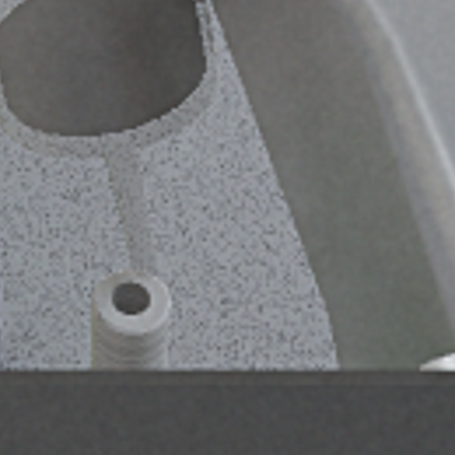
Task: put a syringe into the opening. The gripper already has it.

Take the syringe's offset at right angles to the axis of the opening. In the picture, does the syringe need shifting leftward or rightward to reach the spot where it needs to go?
It needs shifting leftward.
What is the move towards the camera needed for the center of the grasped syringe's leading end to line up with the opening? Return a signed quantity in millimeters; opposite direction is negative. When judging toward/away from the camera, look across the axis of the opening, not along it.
+2.1
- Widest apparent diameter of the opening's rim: 40 px
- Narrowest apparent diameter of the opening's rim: 32 px
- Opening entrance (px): [131, 298]
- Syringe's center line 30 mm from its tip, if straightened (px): [156, 57]
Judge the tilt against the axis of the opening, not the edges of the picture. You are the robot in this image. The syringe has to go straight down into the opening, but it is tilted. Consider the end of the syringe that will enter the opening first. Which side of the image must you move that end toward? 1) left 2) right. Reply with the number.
1
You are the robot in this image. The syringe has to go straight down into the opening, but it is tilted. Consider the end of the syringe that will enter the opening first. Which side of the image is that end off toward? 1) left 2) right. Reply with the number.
2
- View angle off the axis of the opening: 40°
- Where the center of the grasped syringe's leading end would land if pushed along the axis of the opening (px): [146, 283]
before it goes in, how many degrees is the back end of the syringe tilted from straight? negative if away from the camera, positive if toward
-8°
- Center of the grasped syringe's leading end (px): [146, 267]
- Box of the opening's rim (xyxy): [111, 282, 151, 315]
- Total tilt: 14°
